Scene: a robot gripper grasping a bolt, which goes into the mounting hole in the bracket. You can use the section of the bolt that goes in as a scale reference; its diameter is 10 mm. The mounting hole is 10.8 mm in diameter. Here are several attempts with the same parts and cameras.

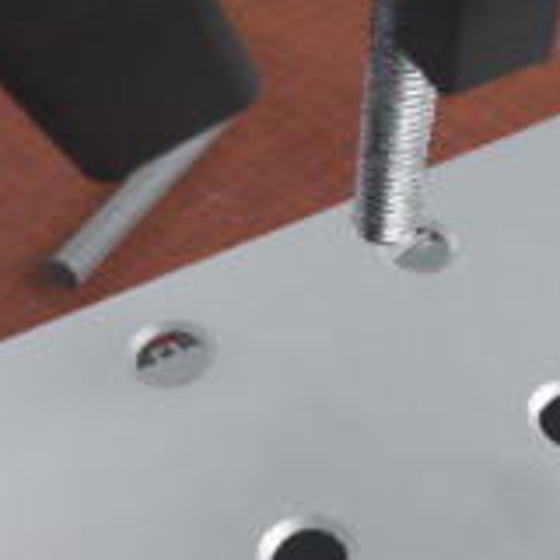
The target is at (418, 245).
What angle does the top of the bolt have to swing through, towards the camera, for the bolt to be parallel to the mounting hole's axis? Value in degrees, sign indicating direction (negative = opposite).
-5

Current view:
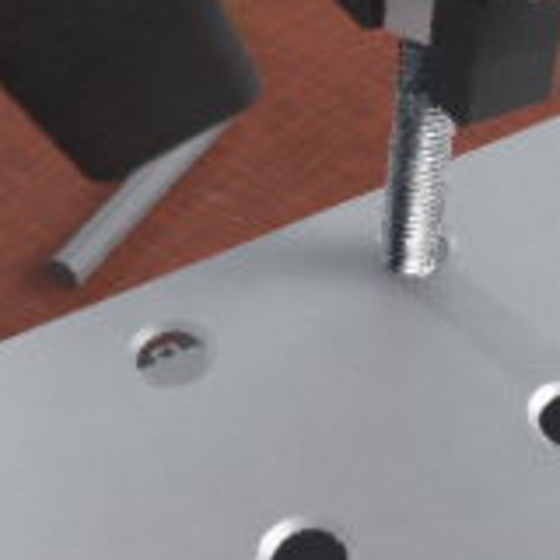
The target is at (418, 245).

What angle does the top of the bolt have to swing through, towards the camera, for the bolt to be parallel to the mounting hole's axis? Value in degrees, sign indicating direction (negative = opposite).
1

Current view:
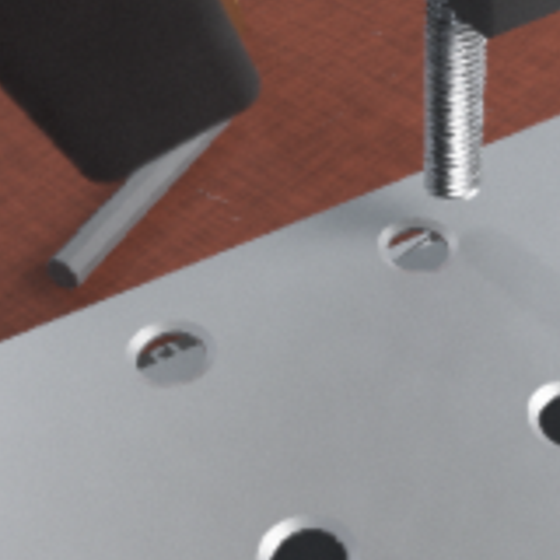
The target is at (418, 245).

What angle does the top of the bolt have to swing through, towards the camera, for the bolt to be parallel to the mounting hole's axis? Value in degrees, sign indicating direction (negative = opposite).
2

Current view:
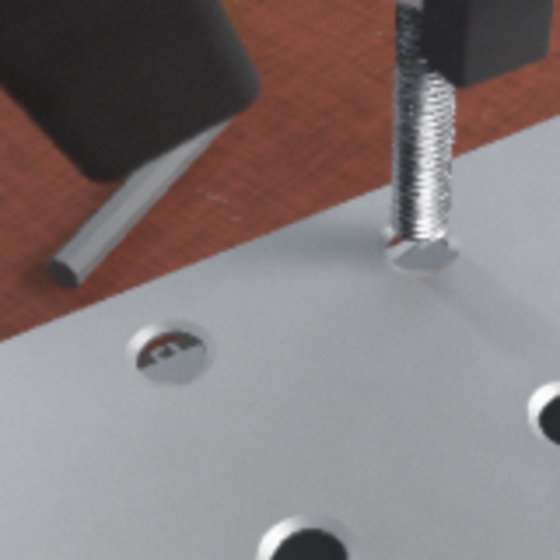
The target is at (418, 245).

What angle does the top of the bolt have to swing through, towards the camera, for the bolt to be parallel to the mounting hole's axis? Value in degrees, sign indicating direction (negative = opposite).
0

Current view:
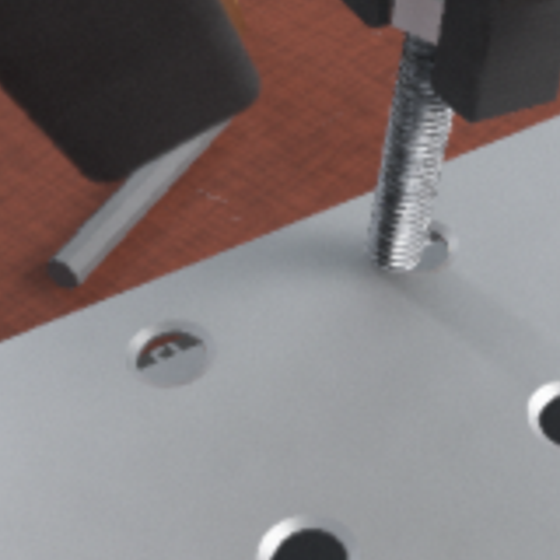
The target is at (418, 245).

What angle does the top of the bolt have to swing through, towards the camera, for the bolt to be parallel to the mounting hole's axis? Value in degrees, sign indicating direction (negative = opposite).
0

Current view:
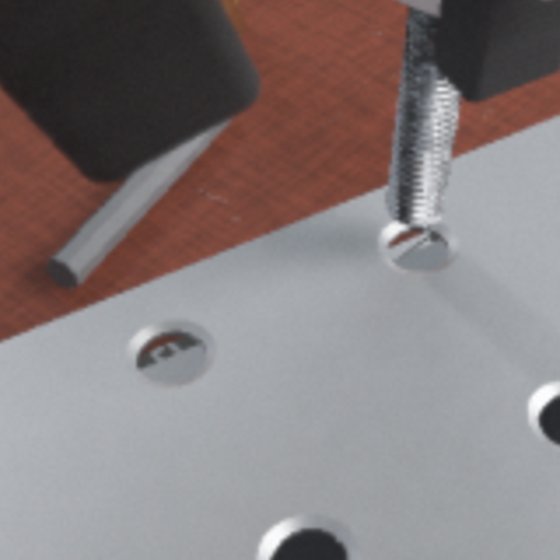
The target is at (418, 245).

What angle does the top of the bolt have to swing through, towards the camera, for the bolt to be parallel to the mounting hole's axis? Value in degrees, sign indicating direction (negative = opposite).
-6

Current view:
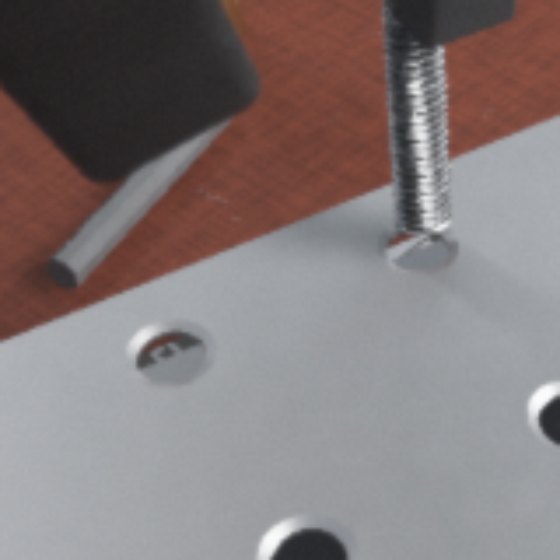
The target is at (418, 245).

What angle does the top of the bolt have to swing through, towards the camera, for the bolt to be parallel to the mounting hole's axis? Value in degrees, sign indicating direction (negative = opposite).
12

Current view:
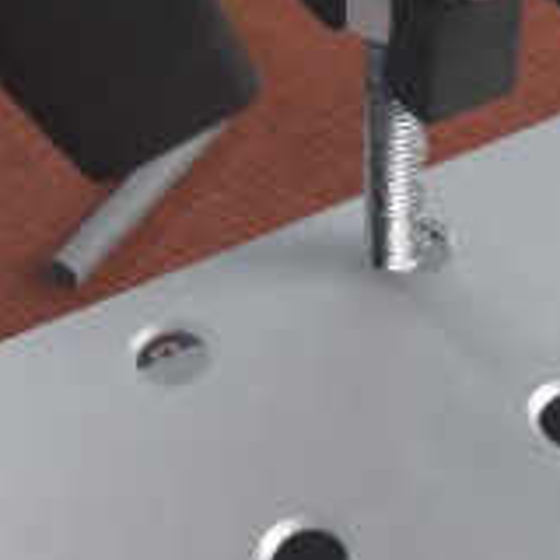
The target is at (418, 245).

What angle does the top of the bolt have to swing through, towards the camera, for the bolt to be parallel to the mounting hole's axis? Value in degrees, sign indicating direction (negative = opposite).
0
